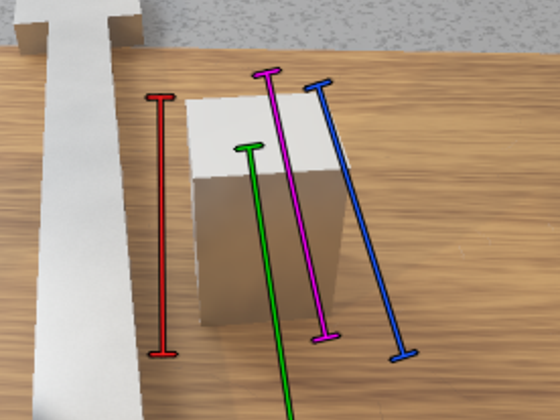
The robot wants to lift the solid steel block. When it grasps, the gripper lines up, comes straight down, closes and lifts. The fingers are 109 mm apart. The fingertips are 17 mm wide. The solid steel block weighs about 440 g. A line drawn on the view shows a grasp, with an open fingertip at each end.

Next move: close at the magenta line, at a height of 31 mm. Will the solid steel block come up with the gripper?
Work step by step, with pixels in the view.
Open fingertips: [266, 72] and [325, 337]
Way in: clear.
The fingers overlap it by 18 mm from their tips.
Width at the pads: 32 mm
Once gripped, the pads press on it head-on.
Weight: about 440 g
Center of mass: [260, 212], 8 mm horizontally from the middle of where it's gripped
The pads can hold that.
Answer: Yes.
